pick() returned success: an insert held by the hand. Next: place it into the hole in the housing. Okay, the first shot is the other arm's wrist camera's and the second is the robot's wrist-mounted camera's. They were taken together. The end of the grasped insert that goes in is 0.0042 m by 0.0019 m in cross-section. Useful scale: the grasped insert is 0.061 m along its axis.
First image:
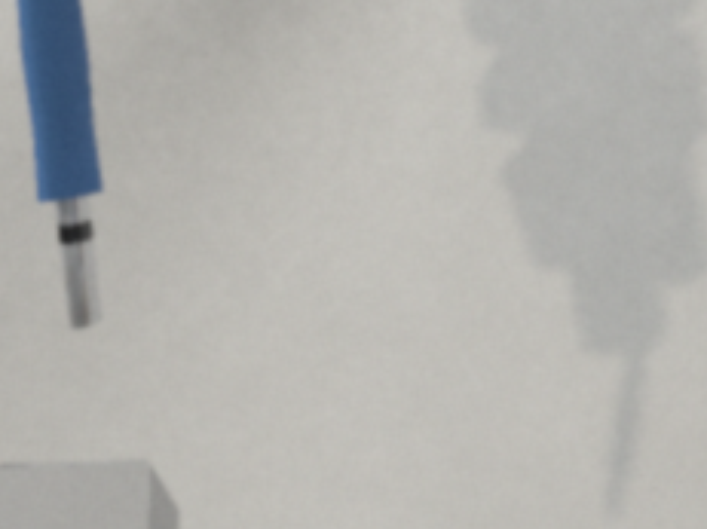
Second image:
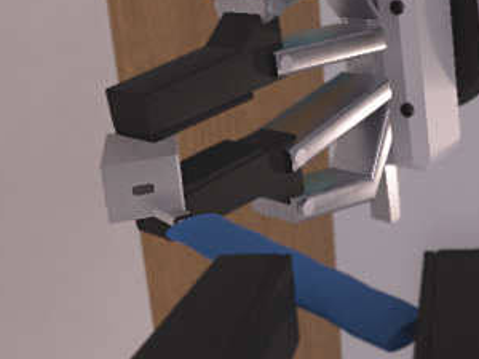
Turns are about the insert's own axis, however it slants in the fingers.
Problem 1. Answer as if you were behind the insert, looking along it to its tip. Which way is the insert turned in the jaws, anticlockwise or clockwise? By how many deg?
clockwise, 11.6 deg
